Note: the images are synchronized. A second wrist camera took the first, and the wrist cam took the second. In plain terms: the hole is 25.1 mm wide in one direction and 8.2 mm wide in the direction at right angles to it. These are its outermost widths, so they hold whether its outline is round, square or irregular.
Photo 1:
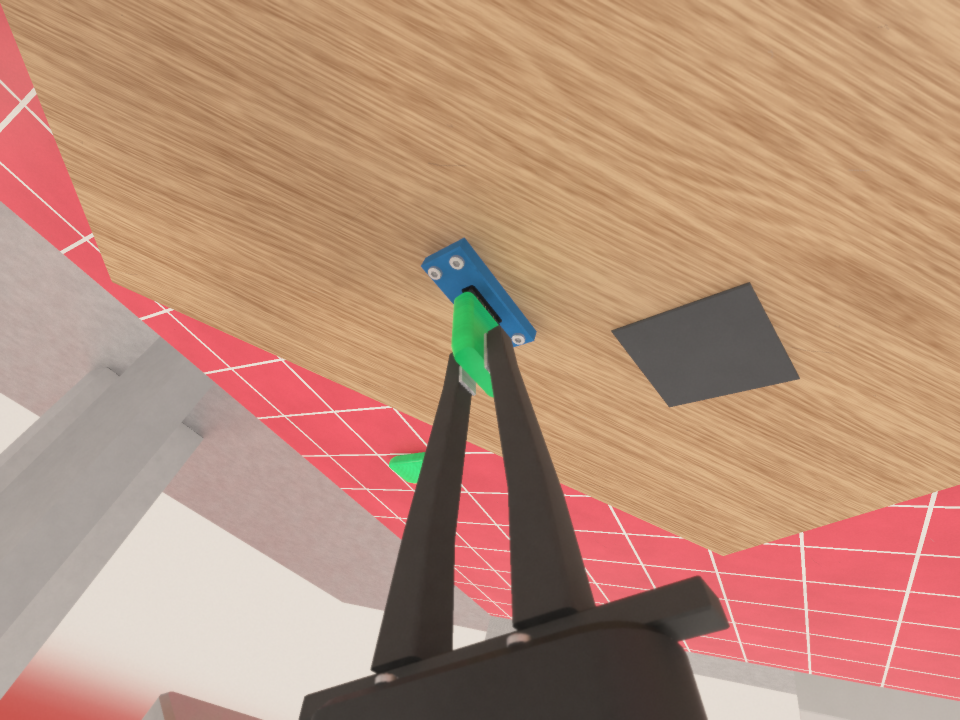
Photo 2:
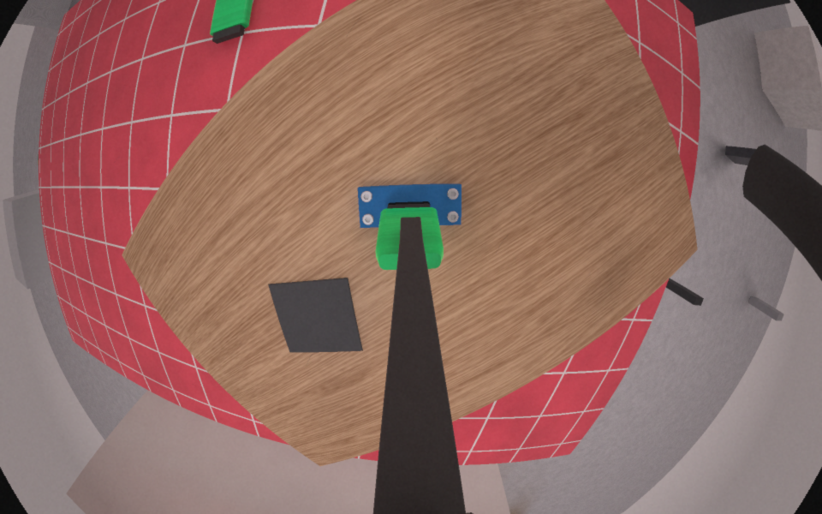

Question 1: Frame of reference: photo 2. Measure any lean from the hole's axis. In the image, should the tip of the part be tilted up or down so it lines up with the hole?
down
